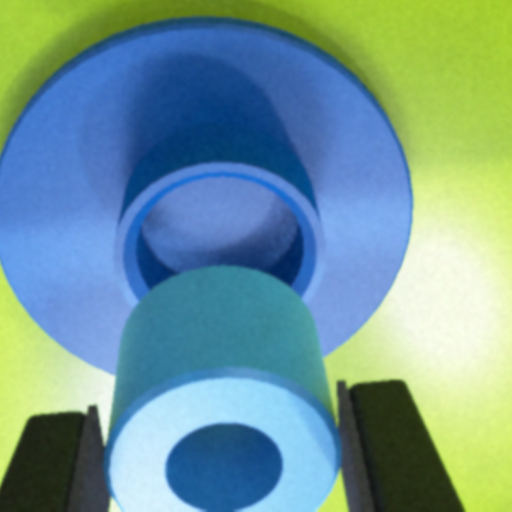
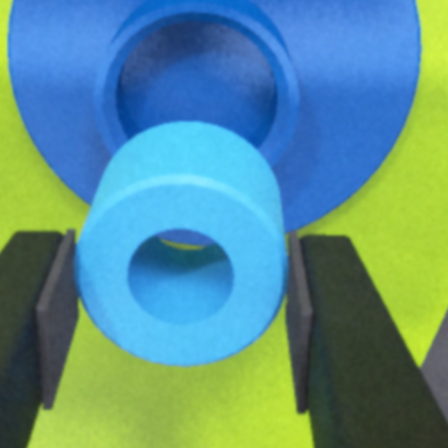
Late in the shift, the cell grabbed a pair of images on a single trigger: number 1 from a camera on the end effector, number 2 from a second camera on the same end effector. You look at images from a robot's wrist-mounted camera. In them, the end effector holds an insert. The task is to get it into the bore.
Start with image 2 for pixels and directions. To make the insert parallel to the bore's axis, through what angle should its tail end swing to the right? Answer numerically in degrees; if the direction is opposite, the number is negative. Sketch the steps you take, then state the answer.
Leading end at [188, 208]
10 mm back along its center line: [185, 240]
If it were straight, that would be at [186, 240]
The difference has a component of 1.0 px to the left
At about 7.51 px/mm, that's 1.0 / 7.51 = 0.1 mm
Its tail end leans asin(0.1 / 10) = 1° that way, so its leading end points to the right
Answer: 1
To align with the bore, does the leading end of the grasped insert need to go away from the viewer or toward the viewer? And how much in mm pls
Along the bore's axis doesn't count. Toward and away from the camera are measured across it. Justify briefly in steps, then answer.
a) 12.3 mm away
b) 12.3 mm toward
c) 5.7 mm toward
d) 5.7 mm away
Image 2: leading end at [188, 208], bore at [196, 104]
Image 1: leading end at [220, 350], bore at [220, 258]
Let g be the gap along the axis, d the offset away from image 2's camera, and s the offset to the right in image 2
s ≈ 0.4 mm
In image 2 it looks 15.1 mm out along the axis: 0.31 g + 0.95 d = 15.1
In image 1 it looks 12.0 mm out along the axis: 0.54 g - 0.84 d - 0.01 s = 12.0
Solving: g = 31.1 mm, d = 5.7 mm
Answer: c
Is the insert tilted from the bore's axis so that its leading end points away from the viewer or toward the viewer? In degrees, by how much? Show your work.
Leading end at [188, 208]
10 mm back along its center line: [185, 240]
If it were straight, that would be at [186, 240]
The difference has a component of 0.1 px away from the viewer
At about 6.78 px/mm, that's 0.1 / 6.78 = 0.0 mm
Its tail end leans asin(0.0 / 10) = 0° that way
Answer: 0°
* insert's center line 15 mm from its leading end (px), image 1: [223, 435]
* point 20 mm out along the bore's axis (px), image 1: [222, 333]
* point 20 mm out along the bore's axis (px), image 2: [192, 143]
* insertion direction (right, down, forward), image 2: [0.01, -0.31, 0.95]
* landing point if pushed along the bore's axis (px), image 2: [195, 134]
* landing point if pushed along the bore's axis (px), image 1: [218, 229]
